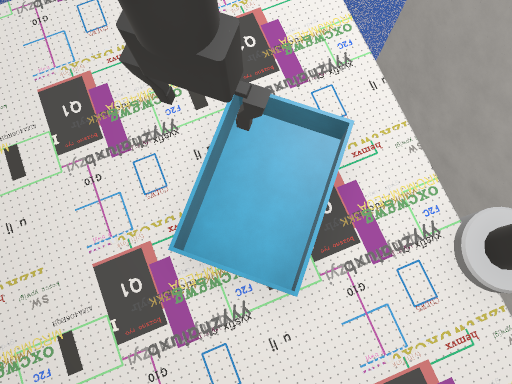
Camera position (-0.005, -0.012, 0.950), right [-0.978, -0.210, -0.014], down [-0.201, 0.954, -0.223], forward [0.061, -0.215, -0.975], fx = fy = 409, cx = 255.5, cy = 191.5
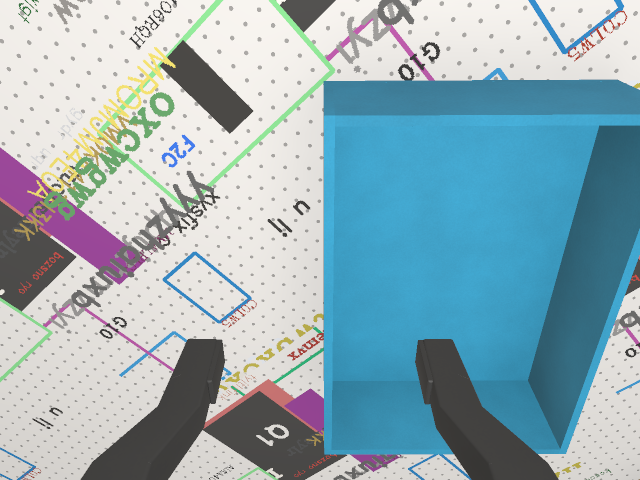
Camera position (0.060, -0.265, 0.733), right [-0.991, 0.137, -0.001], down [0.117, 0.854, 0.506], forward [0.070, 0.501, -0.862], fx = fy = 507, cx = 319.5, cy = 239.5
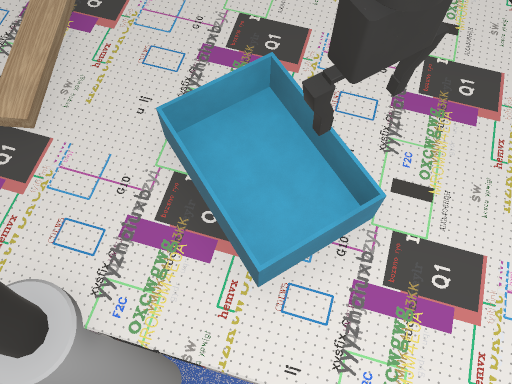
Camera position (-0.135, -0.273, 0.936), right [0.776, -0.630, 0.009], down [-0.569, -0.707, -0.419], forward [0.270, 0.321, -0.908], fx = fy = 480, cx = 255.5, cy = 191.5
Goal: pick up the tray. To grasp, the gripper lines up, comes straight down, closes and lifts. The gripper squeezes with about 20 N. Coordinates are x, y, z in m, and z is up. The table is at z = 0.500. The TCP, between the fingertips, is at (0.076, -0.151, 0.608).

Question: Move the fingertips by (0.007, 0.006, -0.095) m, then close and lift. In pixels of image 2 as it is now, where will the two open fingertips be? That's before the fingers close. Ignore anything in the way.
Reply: (243, 228) and (370, 228)

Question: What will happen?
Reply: It's held firmly, and lifts cleanly.
